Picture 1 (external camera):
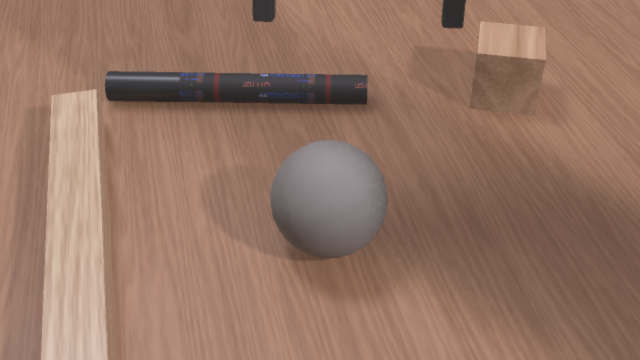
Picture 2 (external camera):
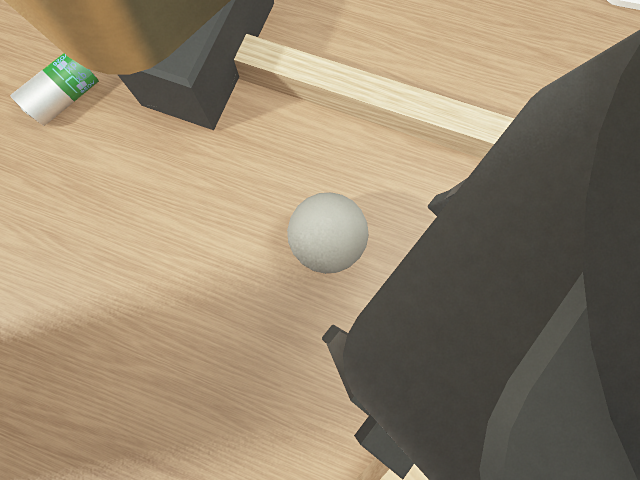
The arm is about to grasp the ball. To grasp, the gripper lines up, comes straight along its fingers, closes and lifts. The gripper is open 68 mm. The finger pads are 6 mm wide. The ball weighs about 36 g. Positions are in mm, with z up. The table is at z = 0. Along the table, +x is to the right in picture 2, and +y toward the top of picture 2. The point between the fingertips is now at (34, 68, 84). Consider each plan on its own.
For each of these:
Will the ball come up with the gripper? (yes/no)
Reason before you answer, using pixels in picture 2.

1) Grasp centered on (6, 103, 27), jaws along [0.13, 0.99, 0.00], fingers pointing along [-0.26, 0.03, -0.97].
Open fingertips: (318, 284) and (333, 175)
Their height above the table: 27 mm
Way in: clear.
The fingers overlap it by 22 mm from their tips.
Width at the pads: 48 mm
Once gripped, the pads press on it about 10° from head-on.
Weight: about 36 g
Center of mass: (327, 233)
The pads can hold that.
Answer: yes

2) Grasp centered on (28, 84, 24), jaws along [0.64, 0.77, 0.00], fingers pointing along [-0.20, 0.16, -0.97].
Open fingertips: (327, 305) and (397, 218)
Their height above the table: 24 mm
Way in: clear.
The fingers overlap it by 2 mm from their tips.
They meet a corner or a slope.
That's too steep for friction to hold.
Answer: no
